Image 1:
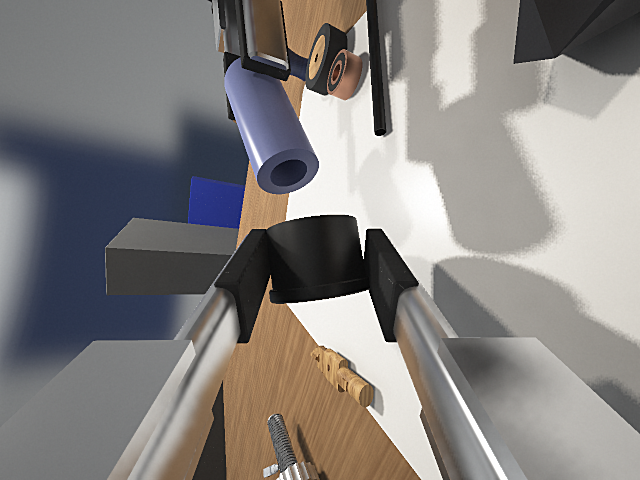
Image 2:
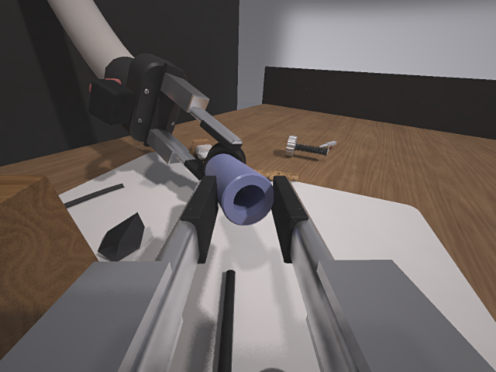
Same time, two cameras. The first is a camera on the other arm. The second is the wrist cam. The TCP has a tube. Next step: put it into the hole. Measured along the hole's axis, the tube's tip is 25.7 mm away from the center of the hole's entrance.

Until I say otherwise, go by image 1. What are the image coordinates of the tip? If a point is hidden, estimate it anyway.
[289, 173]
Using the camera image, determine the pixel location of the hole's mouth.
[311, 226]
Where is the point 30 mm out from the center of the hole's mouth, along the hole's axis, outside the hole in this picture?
[302, 164]
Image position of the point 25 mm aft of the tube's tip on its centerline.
[273, 135]
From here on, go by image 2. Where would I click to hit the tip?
[223, 171]
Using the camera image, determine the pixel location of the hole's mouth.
[223, 169]
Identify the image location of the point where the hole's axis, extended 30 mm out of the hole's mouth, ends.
[220, 180]
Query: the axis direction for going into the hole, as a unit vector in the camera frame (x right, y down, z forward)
[-0.02, -0.40, 0.91]
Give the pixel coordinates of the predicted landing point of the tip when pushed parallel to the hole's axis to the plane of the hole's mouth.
[226, 162]
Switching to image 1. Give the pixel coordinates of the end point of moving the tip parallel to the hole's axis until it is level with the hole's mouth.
[296, 228]
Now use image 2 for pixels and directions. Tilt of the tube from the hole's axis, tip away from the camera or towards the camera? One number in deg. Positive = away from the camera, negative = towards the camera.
11
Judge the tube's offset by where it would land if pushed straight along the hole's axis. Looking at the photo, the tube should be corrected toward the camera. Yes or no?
No
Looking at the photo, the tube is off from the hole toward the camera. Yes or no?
Yes
